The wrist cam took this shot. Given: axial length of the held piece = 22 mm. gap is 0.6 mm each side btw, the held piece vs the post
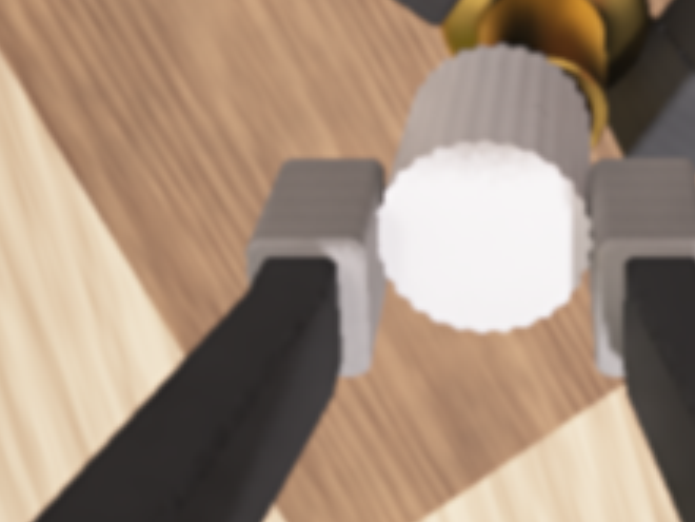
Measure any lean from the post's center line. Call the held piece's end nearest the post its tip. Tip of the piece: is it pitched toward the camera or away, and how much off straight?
Away, 8°
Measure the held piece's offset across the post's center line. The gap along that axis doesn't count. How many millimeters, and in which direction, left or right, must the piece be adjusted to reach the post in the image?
4.6 mm, right
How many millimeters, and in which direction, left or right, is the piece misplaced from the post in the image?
4.6 mm, left
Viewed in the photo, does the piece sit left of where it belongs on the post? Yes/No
Yes
